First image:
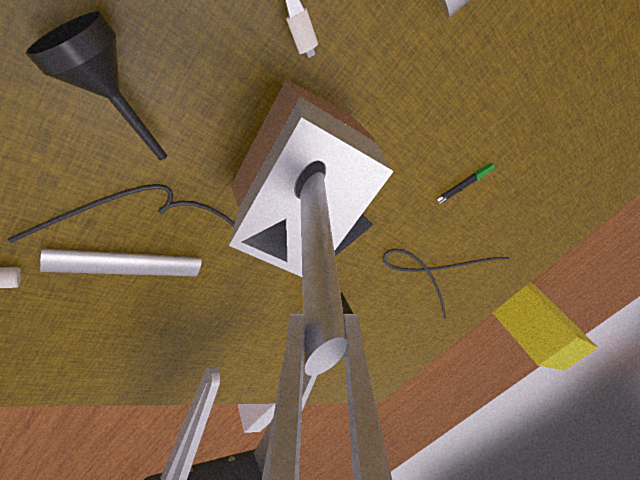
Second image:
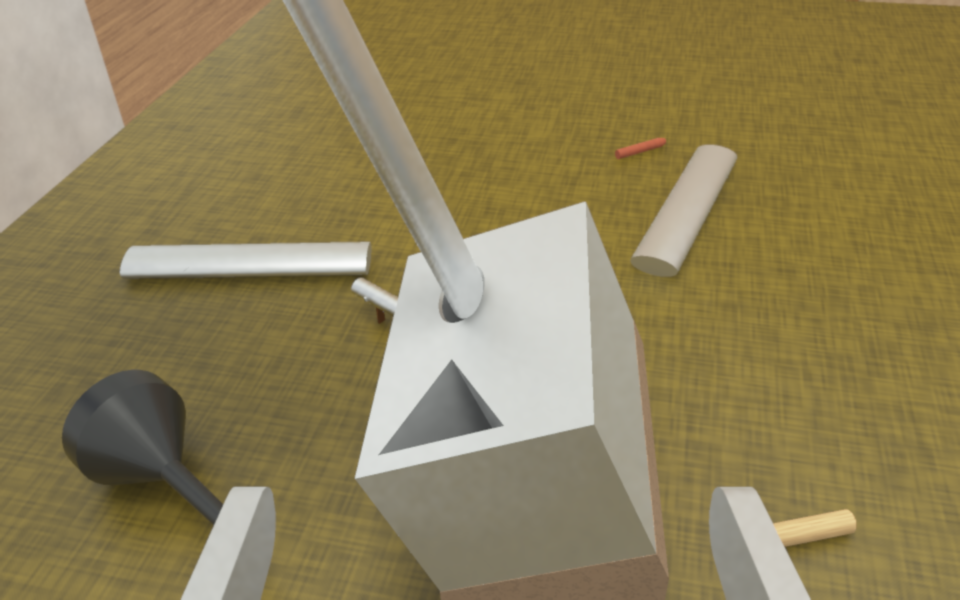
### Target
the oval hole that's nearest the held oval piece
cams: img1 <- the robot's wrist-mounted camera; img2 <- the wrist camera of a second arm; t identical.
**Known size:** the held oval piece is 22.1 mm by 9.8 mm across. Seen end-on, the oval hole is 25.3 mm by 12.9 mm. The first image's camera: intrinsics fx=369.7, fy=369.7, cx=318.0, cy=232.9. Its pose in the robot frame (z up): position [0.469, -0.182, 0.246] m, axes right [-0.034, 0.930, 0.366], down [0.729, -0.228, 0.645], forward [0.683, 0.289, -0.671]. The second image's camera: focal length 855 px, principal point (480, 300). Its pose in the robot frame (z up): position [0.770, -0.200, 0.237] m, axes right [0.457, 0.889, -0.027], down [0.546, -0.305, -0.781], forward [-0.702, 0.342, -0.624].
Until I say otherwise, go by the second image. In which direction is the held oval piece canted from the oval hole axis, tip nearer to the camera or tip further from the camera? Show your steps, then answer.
If it were straight, the held oval piece would be seen about 57° from end-on
It's seen about 53° from end-on
Its back end leans 57 - 53 = 4° nearer to the camera, so its tip points further from the camera
Final answer: further
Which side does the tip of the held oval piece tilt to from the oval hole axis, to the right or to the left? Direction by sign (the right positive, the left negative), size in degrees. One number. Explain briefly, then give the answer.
Tip at (467, 292)
50 mm back along its center line: (392, 150)
If it were straight, that would be at (389, 146)
The difference has a component of 1.3 px to the right
At about 3.96 px/mm, that's 1.3 / 3.96 = 0.3 mm
Its back end leans asin(0.3 / 50) = 0° that way
Final answer: 0
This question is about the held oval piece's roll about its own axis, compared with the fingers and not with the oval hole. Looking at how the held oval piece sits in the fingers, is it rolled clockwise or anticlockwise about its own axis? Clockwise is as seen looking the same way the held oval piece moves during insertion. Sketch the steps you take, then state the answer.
Across its tip, its midline runs from (451, 296) to (483, 287)
Square in the fingers, that would run from (453, 301) to (481, 282)
So it's rolled about 30° clockwise
Final answer: clockwise
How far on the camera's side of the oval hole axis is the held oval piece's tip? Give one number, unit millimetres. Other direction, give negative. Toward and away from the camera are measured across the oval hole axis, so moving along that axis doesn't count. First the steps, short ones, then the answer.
The second image: tip at (467, 292), oval hole at (461, 292)
The first image: tip at (311, 187), oval hole at (310, 180)
Let g be the gap along the axis, d the offset away from the second image's camera, and s the offset to the right in the second image
s ≈ 1.5 mm
In the second image it looks -0.6 mm out along the axis: 0.84 g + 0.54 d = -0.6
In the first image it looks 4.3 mm out along the axis: 0.41 g - 0.89 d + 0.21 s = 4.3
Solving: g = 1.7 mm, d = -3.7 mm
Final answer: +3.7
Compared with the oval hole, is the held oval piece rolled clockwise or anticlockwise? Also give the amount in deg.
2 deg anticlockwise
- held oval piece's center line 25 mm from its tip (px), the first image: (313, 211)
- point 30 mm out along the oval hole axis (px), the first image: (312, 205)
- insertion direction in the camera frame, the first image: [-0.06, -0.53, 0.84]
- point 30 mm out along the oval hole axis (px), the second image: (417, 210)
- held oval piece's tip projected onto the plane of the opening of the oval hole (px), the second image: (469, 296)
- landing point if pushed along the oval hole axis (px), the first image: (311, 186)
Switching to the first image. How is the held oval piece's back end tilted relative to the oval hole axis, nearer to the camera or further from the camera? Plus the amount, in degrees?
4 deg further
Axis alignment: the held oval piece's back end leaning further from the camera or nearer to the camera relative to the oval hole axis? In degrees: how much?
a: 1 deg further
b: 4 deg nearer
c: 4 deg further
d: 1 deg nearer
c
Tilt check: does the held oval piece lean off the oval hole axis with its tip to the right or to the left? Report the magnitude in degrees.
1 deg right
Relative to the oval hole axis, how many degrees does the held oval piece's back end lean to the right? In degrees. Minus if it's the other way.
-1
